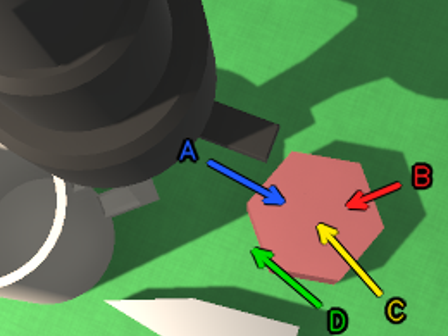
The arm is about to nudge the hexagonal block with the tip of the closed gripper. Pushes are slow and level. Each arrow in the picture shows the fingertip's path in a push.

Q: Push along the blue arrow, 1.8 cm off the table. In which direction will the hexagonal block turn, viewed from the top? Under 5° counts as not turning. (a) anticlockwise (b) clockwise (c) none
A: c
